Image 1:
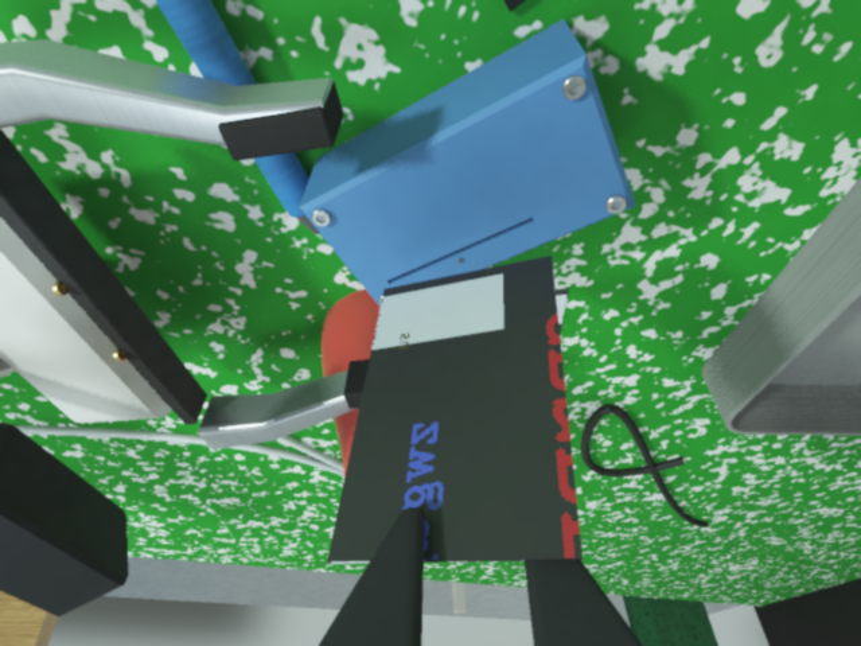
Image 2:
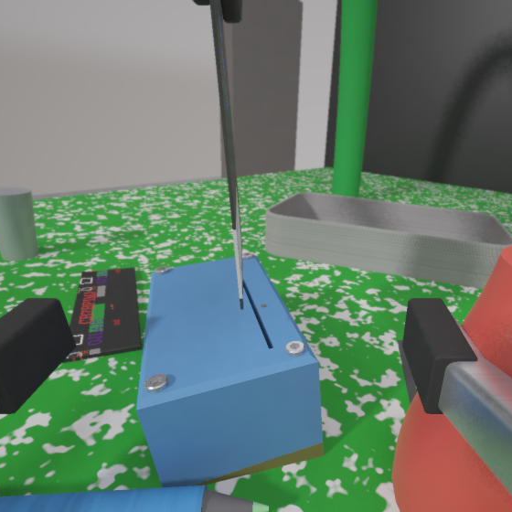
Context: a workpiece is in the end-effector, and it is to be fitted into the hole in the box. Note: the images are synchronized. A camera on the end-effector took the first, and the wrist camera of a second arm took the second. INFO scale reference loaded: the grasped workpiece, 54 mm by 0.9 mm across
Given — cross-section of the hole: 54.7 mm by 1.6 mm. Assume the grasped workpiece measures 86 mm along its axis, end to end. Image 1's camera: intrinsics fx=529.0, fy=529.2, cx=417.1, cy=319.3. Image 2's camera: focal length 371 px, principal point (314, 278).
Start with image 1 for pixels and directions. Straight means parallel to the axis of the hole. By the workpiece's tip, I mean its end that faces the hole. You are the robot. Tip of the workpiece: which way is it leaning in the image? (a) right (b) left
a
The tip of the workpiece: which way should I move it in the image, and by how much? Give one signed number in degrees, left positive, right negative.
4.6°
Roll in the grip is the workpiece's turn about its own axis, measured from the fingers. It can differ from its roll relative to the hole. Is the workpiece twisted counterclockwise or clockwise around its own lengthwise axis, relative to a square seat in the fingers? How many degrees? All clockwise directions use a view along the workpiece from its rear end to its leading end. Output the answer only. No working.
15.2° counterclockwise
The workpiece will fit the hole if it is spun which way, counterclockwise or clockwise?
counterclockwise
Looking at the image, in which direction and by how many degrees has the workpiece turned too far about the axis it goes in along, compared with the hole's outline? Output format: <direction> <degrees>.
clockwise 9.5
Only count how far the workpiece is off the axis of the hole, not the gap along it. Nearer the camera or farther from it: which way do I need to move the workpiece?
Farther from it.
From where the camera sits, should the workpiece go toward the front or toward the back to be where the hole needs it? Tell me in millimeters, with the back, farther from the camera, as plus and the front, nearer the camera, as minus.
+3.4 mm
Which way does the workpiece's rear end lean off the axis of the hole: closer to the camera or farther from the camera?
farther
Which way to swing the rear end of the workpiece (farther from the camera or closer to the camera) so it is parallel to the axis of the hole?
closer
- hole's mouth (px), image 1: (456, 252)
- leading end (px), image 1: (463, 273)
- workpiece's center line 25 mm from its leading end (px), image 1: (459, 334)
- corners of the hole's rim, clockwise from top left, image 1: (388, 280), (530, 218), (531, 222), (391, 283)
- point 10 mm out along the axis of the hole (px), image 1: (457, 270)
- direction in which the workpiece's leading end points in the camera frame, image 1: [0.10, -0.74, 0.67]
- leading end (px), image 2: (241, 267)
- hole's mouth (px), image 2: (254, 308)
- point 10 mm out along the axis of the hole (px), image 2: (251, 284)
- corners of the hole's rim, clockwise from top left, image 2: (240, 280), (244, 279), (273, 346), (268, 347)
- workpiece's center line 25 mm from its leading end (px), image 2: (235, 200)
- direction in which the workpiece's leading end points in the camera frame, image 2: [-0.02, 0.86, 0.51]
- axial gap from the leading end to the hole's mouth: 15.9 mm
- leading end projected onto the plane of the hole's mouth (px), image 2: (247, 305)
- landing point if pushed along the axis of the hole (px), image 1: (462, 244)
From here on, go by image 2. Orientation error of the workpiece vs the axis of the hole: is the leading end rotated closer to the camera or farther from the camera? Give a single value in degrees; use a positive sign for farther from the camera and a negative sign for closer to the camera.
5.6
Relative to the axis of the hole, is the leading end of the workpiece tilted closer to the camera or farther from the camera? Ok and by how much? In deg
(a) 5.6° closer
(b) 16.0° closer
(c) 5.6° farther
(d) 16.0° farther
c
